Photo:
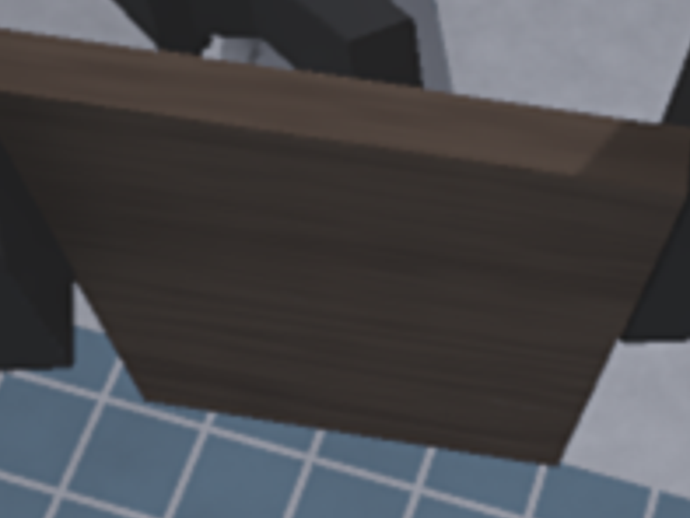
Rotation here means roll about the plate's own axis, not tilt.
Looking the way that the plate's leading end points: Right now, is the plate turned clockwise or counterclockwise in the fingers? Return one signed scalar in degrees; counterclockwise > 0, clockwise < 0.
-12.1
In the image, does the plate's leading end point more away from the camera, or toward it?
away
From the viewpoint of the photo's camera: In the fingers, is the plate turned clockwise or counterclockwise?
clockwise
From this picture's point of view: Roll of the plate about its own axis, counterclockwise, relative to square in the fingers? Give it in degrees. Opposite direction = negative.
-12.1
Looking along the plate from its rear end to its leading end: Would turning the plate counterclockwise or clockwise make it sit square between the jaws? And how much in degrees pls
counterclockwise, 12.1°
